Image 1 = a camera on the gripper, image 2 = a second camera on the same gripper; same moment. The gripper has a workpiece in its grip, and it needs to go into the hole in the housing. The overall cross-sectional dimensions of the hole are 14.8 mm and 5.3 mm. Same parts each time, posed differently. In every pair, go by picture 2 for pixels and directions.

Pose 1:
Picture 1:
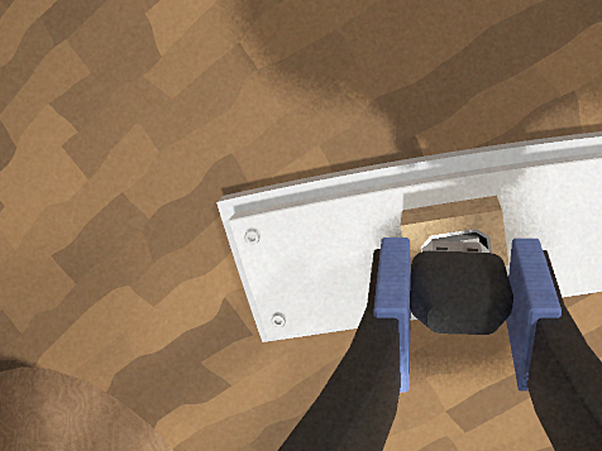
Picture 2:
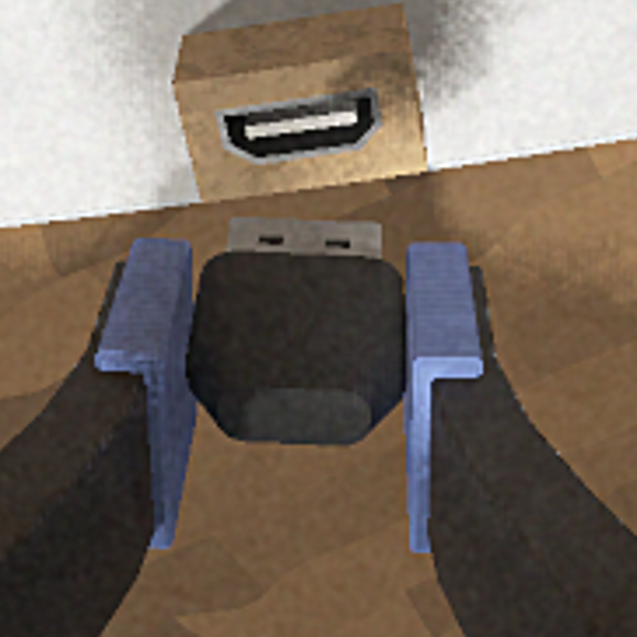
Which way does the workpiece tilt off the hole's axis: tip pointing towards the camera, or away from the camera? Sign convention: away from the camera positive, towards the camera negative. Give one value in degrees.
1.8
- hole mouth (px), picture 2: (301, 128)
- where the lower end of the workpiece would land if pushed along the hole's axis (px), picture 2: (309, 166)
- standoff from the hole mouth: 14 mm

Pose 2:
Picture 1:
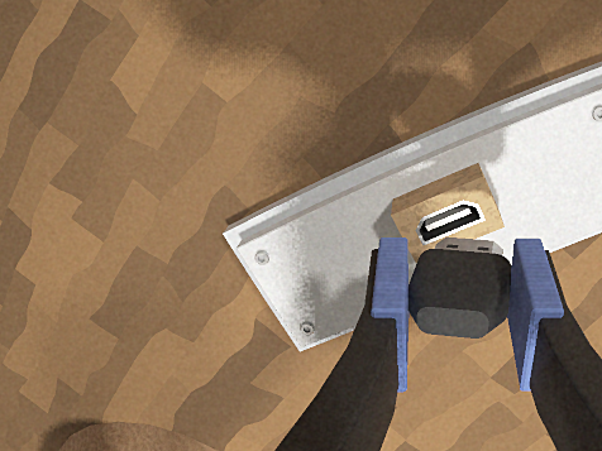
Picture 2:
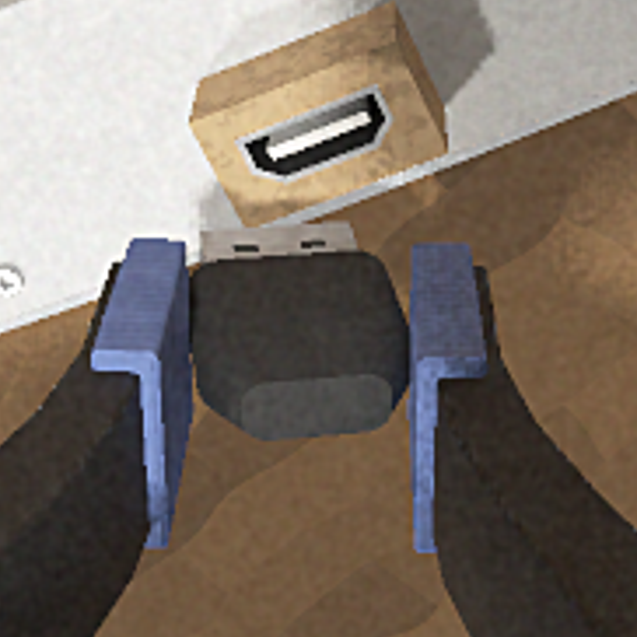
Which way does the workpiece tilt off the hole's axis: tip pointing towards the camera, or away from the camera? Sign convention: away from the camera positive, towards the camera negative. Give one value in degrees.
3.2
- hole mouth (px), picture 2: (318, 139)
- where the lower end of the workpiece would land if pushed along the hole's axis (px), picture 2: (285, 154)
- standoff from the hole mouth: 19 mm

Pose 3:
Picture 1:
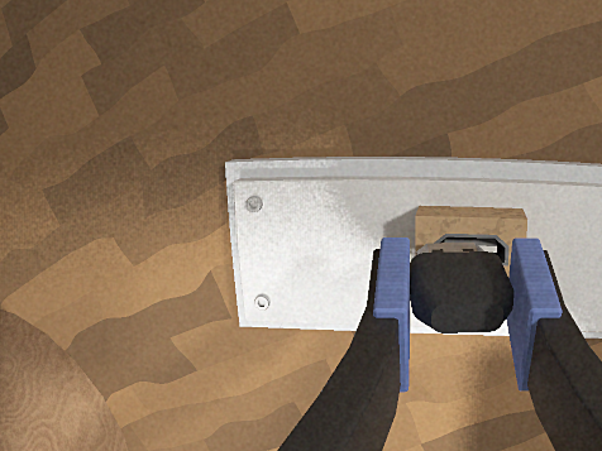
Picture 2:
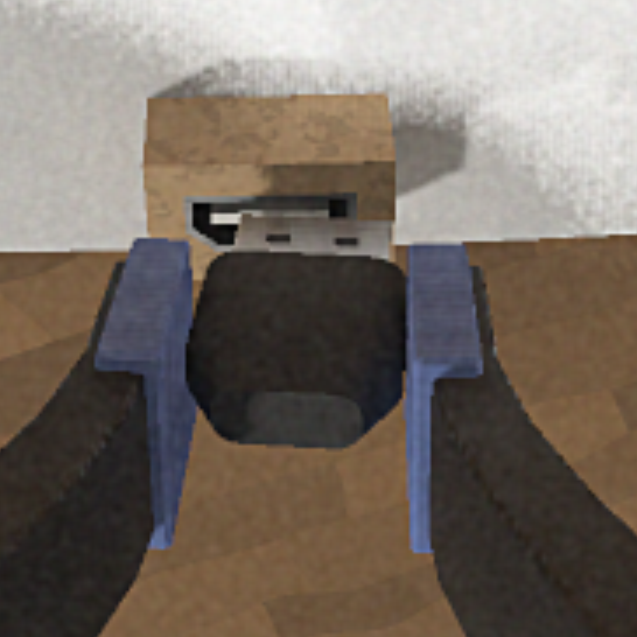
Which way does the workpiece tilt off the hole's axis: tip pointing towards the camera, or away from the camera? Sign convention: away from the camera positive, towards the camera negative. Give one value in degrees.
7.7
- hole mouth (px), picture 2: (270, 222)
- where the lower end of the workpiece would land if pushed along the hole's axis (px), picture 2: (315, 221)
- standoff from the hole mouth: 2 mm

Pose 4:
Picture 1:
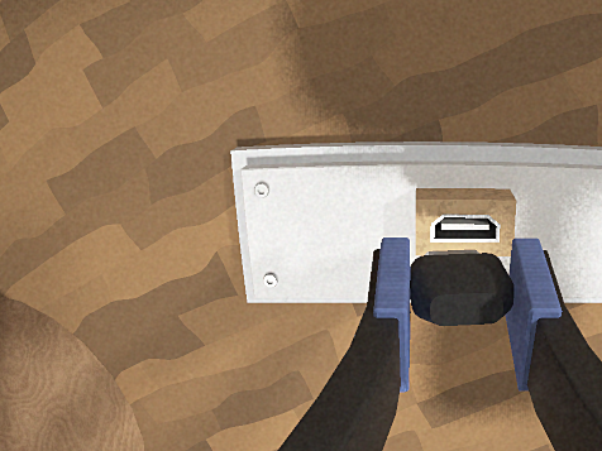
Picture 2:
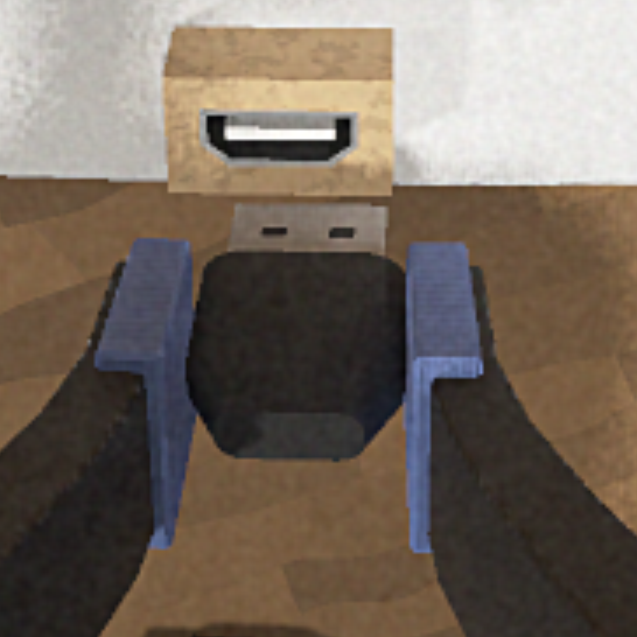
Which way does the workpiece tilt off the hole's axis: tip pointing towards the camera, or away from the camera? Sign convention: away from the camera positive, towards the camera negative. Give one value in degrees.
-3.9
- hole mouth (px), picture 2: (279, 138)
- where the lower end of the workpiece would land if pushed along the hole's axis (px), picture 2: (317, 126)
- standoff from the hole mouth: 17 mm

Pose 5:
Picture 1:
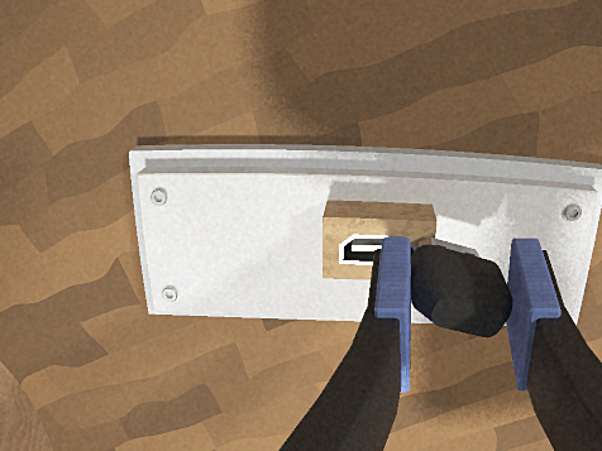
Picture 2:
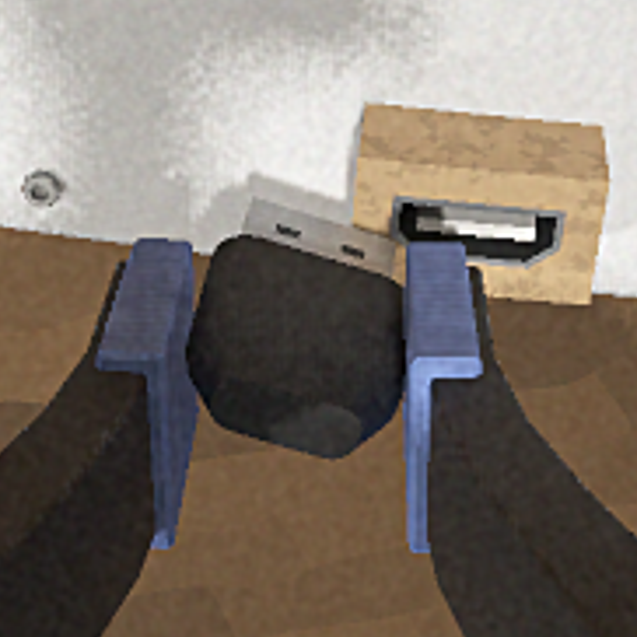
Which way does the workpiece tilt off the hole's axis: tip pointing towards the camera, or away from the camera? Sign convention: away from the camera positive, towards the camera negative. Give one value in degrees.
0.0
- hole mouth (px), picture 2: (476, 233)
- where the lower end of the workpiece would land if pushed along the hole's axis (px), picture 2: (319, 226)
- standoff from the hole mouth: 2 mm
